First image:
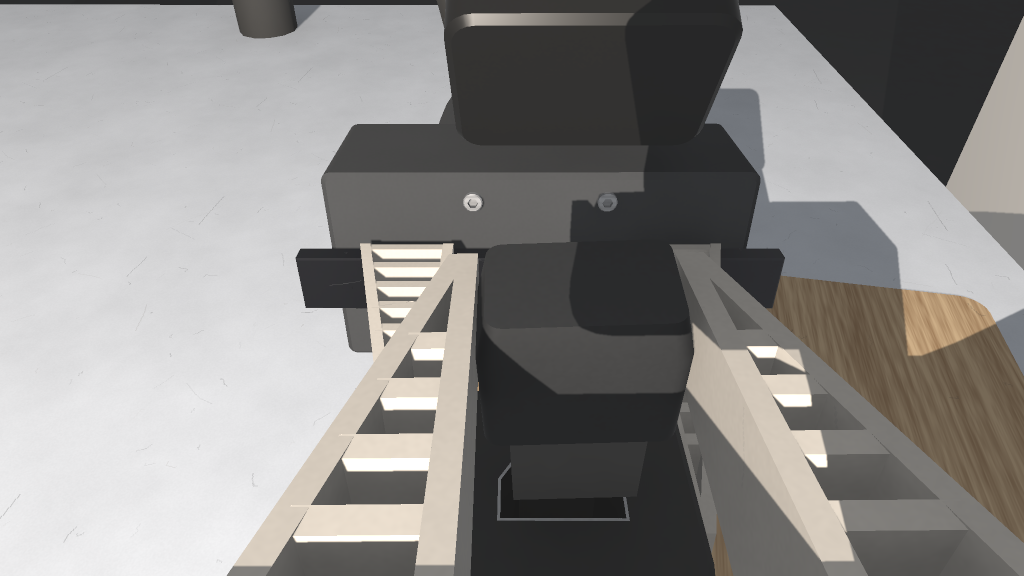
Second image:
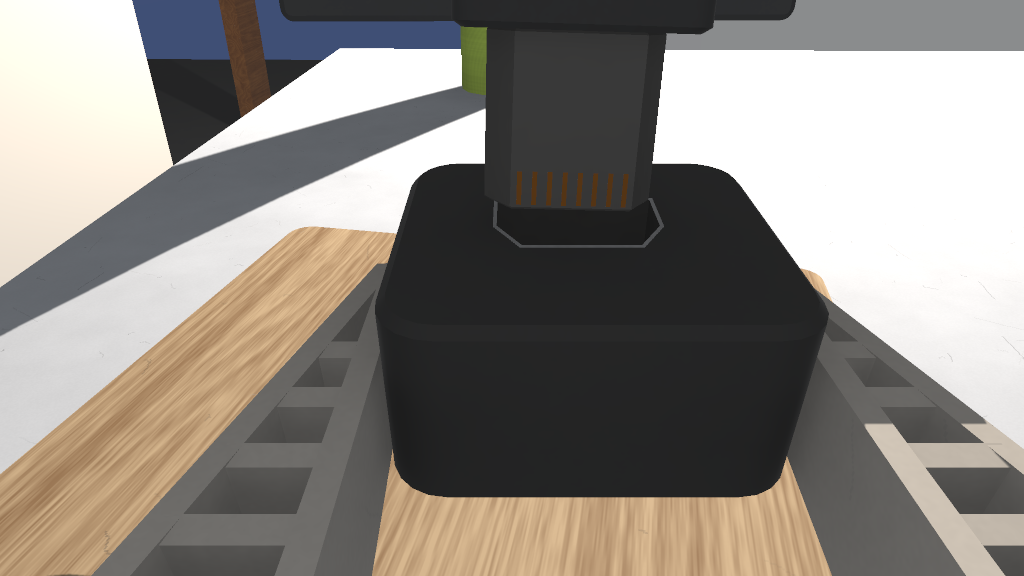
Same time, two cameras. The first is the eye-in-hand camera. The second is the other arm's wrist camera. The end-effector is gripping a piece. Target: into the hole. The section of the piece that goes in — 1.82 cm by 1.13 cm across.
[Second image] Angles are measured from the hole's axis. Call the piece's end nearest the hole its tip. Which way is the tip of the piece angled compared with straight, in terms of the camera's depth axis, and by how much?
Toward the camera, 9.7°

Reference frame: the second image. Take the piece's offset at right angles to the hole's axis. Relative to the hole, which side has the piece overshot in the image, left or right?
Left

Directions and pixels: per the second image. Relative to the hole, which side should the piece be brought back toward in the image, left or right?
Right

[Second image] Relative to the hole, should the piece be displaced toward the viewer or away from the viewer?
Away from the viewer

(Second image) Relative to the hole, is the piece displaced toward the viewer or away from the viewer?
Toward the viewer
